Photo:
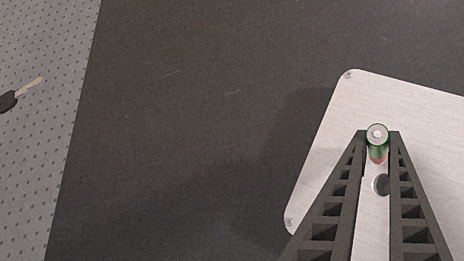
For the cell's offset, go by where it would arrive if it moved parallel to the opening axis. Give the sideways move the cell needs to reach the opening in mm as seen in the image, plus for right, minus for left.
+1.3 mm
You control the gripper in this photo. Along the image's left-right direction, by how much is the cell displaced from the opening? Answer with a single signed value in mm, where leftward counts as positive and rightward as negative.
+1.3 mm
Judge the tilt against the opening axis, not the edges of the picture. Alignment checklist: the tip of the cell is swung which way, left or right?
left
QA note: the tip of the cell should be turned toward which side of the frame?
Right
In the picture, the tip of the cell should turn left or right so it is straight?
right
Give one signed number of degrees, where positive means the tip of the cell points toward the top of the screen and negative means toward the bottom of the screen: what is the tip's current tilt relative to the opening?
-3
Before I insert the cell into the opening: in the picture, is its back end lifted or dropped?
Lifted
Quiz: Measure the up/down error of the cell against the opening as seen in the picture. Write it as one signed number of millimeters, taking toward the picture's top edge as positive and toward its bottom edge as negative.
+15.1 mm
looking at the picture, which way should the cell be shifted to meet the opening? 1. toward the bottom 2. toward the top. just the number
1
